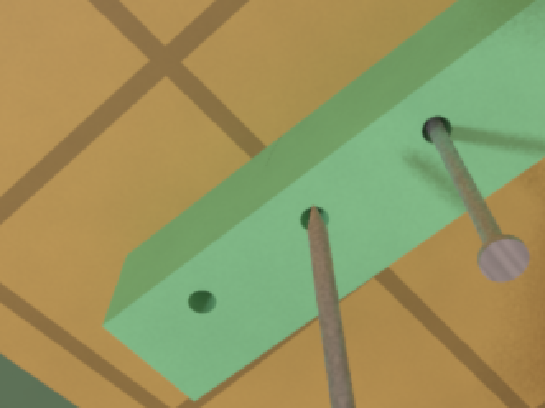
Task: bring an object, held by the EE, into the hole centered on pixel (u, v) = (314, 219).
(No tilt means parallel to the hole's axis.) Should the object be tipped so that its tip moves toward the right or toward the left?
Its tip should move toward the right.

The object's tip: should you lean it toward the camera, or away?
away

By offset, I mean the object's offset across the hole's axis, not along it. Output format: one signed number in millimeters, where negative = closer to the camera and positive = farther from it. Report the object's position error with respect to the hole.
-15

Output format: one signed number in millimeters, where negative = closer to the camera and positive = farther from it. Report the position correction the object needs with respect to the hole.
15

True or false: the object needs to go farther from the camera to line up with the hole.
True
